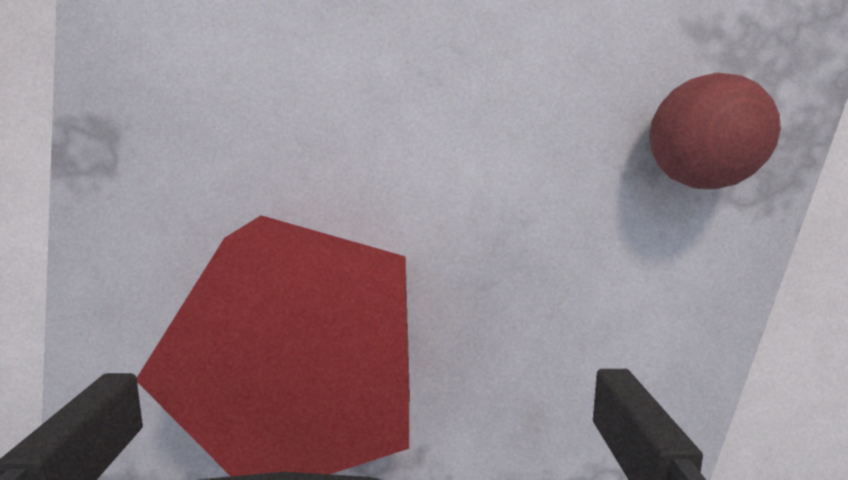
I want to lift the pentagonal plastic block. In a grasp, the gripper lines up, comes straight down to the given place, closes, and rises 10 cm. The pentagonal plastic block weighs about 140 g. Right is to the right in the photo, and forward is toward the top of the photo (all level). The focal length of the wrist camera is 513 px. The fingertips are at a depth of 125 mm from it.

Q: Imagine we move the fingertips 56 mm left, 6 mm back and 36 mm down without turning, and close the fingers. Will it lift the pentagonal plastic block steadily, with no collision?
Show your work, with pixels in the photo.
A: Open fingertips: [18, 360] and [374, 357]
Their height above the table: 21 mm
Way in: a finger hits the pentagonal plastic block at [396, 400].
Answer: No
